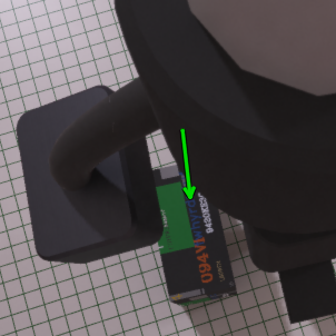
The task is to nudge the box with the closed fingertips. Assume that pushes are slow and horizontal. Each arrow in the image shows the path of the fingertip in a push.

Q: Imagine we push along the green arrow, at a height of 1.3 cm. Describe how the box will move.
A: It slides along with almost no turn.

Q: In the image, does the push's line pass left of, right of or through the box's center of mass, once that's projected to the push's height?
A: Through it

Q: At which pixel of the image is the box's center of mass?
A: (193, 237)

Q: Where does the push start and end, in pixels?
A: From (182, 130) to (190, 197)
